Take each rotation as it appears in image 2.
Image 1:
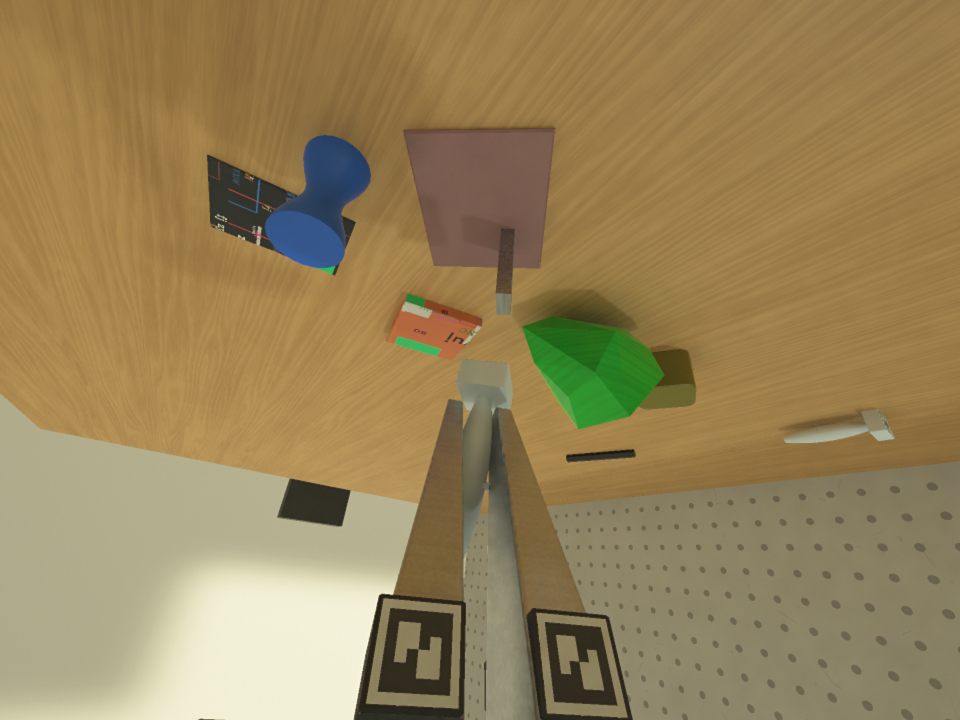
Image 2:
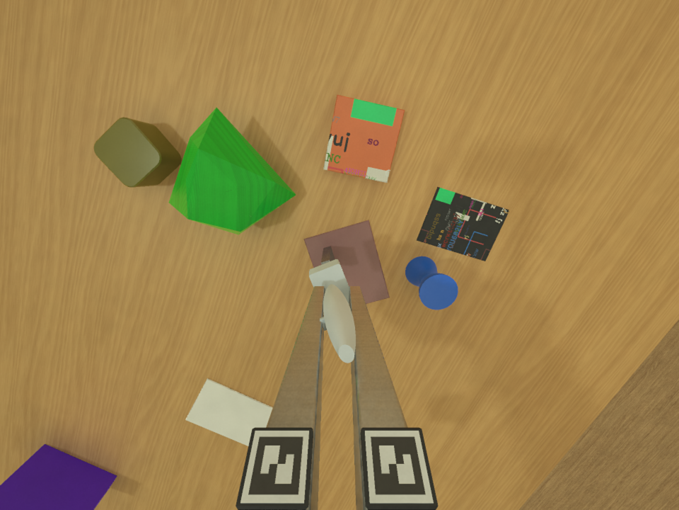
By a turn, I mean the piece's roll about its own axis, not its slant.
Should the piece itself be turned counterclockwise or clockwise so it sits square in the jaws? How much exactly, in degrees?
clockwise, 21°
